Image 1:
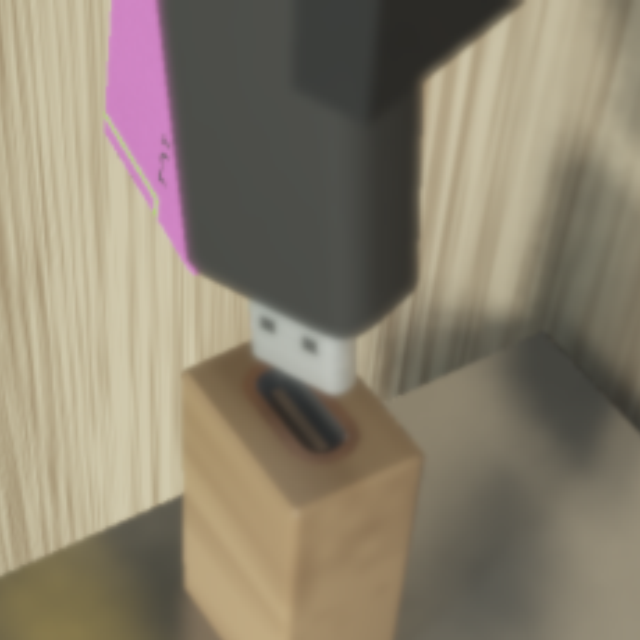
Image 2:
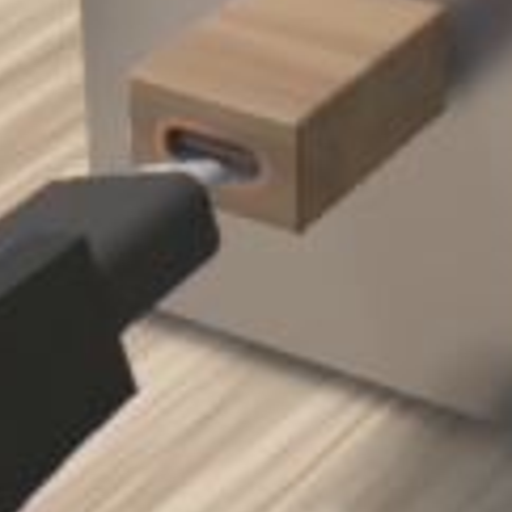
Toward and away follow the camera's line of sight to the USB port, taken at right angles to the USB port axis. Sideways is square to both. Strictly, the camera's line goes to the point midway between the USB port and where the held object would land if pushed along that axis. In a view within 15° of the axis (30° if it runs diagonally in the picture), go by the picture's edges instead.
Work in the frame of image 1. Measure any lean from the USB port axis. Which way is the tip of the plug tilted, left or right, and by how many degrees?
Right, 6 degrees
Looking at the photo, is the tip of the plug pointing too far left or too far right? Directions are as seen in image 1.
It's pointing too far right.
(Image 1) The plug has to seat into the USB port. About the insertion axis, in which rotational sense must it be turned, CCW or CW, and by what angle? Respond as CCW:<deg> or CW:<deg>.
CW:18
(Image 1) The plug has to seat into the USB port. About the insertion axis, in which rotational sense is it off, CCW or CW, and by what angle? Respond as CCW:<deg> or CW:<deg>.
CCW:18
